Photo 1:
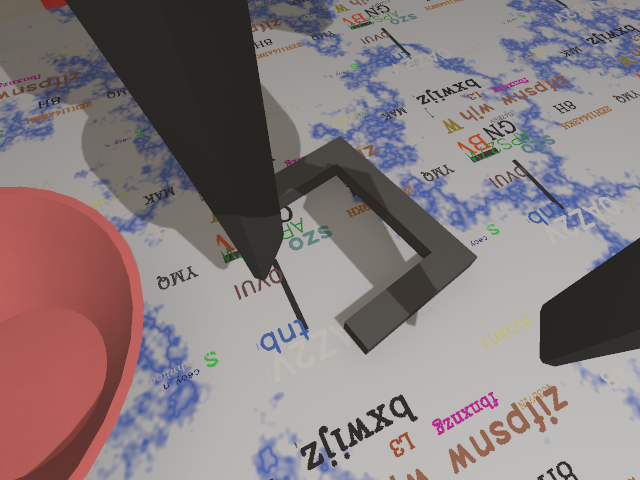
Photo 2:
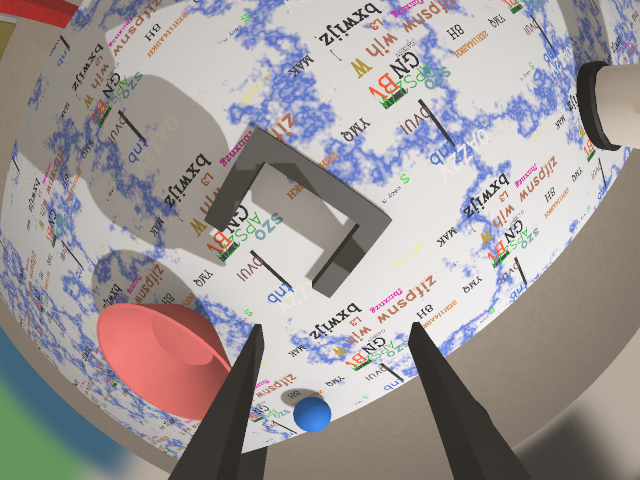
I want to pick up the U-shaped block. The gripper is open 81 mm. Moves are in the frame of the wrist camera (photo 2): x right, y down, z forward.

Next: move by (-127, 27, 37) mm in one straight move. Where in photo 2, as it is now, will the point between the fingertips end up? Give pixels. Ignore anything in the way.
(169, 341)

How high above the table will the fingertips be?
33 mm

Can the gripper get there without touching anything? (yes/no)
no

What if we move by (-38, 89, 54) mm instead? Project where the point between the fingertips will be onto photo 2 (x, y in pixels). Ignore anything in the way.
(285, 408)

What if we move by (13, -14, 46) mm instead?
(352, 293)

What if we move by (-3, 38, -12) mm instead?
(332, 405)

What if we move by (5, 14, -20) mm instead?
(351, 375)
